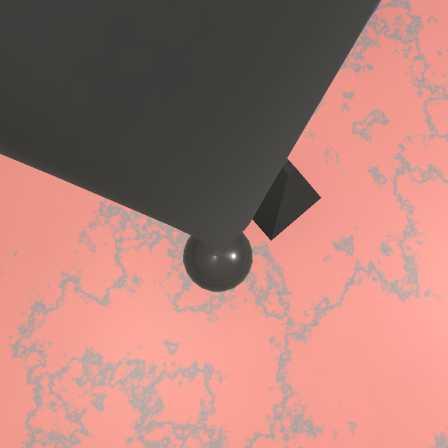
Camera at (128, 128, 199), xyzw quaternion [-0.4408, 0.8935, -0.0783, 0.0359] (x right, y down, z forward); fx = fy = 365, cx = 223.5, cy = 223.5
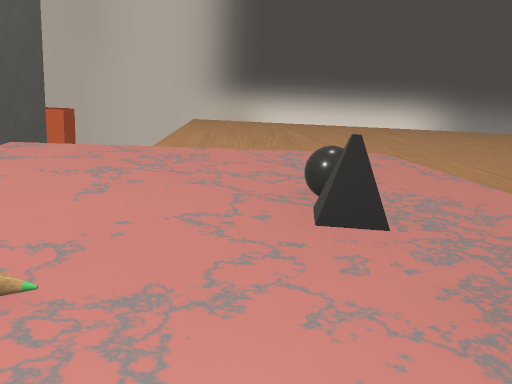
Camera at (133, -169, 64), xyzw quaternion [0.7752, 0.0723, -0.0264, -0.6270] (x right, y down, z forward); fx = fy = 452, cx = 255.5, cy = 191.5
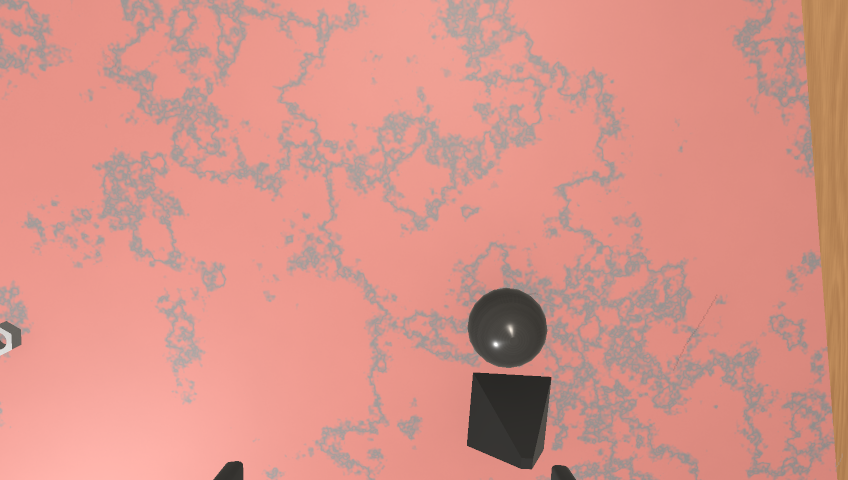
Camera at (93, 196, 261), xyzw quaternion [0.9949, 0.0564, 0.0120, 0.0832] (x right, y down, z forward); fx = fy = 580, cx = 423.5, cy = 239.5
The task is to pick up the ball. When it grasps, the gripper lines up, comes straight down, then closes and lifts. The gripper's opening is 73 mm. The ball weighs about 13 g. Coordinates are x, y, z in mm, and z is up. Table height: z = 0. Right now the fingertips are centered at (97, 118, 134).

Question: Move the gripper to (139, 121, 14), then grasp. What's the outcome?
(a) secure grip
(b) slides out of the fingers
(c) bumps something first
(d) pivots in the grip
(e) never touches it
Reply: a

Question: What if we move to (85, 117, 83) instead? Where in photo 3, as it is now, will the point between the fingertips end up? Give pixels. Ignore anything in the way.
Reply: (366, 384)
